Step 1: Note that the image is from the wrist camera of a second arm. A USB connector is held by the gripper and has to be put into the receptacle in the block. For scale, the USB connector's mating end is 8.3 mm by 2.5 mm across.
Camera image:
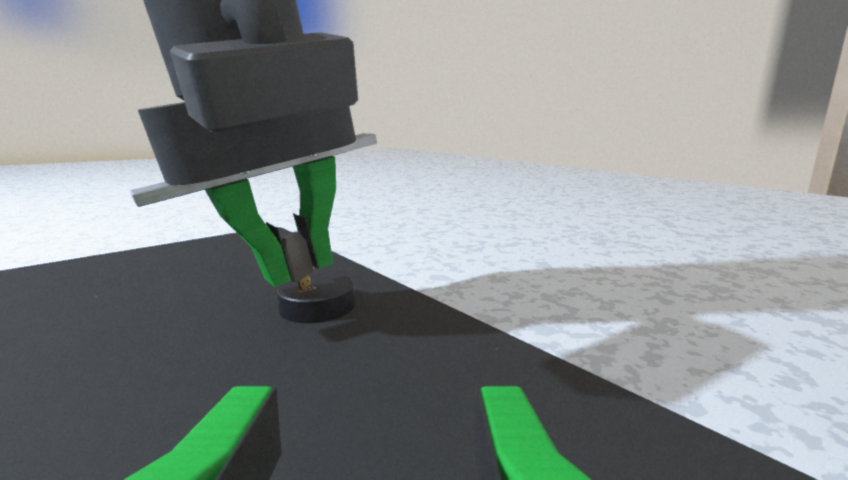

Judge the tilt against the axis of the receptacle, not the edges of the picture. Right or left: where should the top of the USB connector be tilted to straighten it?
right
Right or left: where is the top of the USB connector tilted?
left
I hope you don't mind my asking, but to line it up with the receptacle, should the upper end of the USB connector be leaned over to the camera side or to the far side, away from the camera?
Far side
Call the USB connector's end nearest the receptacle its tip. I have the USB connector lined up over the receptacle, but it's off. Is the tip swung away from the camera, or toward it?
Away from the camera.
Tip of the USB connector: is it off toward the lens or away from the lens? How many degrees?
Away from the lens, 4°
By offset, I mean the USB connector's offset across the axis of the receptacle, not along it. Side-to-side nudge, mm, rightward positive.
1.0 mm
